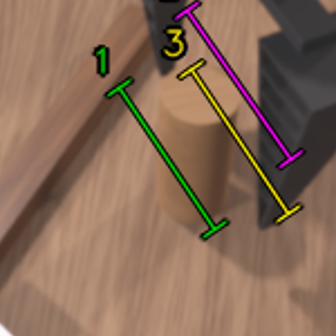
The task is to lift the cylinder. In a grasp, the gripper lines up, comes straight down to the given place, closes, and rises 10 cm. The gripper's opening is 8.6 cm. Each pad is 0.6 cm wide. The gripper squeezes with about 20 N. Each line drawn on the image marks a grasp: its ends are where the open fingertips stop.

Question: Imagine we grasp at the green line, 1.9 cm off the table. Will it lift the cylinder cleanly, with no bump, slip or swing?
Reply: Yes.
